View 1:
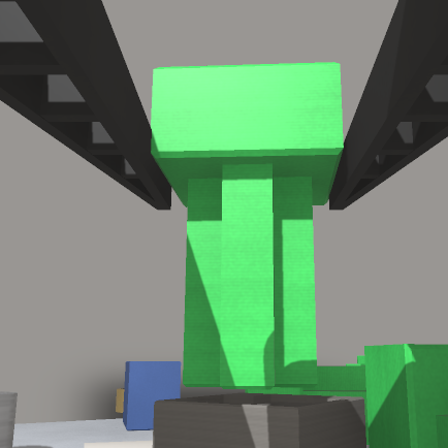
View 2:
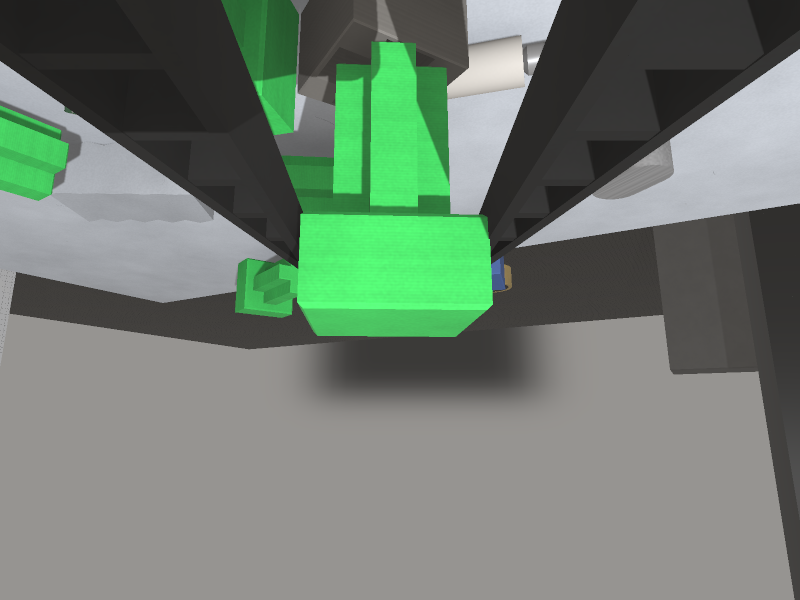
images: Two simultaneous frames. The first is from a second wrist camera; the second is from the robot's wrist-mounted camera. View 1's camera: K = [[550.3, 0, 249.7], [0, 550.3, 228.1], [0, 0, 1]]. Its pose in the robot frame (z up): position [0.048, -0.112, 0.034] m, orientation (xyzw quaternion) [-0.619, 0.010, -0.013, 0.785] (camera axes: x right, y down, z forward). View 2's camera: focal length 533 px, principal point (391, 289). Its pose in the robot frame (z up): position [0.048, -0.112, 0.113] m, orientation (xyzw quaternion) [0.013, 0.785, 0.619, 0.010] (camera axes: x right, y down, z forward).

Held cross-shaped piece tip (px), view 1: (250, 386)
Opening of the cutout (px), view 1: (264, 398)
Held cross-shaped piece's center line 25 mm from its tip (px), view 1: (250, 266)
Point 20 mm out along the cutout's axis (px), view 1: (263, 306)
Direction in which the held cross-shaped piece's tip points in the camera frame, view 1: [0.00, 0.97, -0.23]
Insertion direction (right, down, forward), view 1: [0.00, 0.97, -0.23]
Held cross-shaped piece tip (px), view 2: (390, 76)
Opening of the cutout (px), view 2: (380, 82)
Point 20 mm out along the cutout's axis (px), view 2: (379, 150)
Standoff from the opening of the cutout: 2.9 mm
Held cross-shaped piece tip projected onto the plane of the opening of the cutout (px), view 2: (390, 66)
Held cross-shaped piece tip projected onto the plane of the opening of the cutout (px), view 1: (250, 400)
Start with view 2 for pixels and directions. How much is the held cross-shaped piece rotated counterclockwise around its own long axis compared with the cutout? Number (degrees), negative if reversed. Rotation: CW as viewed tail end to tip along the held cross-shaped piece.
28
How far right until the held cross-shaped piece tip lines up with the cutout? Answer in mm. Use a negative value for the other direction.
-2.8
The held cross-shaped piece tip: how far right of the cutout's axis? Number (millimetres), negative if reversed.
2.8
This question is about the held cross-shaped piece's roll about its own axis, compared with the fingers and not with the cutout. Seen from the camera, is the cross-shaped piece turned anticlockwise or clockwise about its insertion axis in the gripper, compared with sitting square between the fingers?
Clockwise
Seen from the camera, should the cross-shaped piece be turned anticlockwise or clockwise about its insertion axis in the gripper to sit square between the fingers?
Anticlockwise
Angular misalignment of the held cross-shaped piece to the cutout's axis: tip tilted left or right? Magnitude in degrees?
0°
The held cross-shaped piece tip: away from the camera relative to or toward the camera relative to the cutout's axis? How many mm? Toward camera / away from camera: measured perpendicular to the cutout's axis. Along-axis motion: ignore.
6.5 mm toward
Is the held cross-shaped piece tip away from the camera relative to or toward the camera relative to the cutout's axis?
Toward
